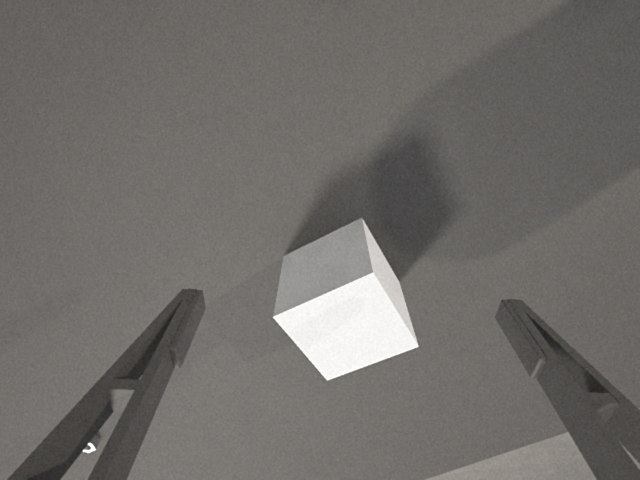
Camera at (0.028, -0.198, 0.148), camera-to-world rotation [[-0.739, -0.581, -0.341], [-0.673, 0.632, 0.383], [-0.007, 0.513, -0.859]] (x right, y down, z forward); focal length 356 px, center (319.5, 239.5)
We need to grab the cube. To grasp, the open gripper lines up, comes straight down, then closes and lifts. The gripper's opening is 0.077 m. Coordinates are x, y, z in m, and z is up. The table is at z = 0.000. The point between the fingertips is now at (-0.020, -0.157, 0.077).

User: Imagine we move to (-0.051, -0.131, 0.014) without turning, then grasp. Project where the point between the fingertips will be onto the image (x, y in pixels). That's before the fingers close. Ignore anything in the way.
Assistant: (351, 281)

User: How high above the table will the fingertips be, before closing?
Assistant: 0.014 m

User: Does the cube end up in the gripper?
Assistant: Yes.

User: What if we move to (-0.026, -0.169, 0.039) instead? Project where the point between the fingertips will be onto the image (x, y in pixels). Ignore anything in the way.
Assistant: (382, 220)
